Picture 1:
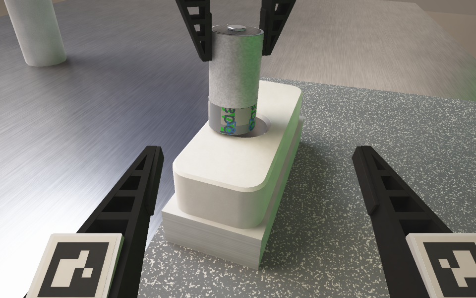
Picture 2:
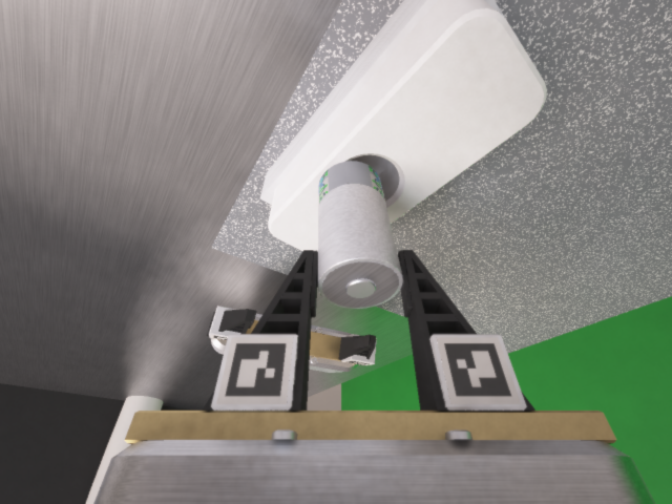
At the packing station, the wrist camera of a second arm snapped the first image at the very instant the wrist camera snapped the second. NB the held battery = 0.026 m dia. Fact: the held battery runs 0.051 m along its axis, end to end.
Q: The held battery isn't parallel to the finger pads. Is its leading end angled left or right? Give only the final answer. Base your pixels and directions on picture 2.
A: Left

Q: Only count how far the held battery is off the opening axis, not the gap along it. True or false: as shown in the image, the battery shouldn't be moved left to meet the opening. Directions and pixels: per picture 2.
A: True

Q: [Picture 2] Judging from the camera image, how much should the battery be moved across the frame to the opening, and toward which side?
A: 7.5 mm toward the right

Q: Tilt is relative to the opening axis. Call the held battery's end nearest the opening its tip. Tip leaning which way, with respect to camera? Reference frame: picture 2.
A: Away from the camera.

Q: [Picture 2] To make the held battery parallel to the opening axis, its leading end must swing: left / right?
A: Right
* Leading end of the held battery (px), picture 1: (231,124)
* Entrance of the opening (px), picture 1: (243,122)
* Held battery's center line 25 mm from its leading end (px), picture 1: (234,80)
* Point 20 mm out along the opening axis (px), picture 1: (245,90)
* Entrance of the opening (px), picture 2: (367,186)
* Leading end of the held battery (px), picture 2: (349,188)
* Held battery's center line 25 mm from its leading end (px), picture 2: (354,230)
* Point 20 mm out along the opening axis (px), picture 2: (370,220)
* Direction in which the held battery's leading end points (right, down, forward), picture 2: [-0.04, -0.74, 0.67]
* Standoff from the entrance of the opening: 0.9 mm
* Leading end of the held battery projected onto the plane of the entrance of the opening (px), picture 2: (349,187)
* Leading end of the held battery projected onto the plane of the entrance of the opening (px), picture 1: (231,125)

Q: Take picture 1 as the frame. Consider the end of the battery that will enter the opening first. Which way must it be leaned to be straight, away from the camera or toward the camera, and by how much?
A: Away from the camera, 3°

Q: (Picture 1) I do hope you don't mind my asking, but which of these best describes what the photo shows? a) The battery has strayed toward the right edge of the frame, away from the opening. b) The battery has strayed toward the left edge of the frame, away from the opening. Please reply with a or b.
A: b
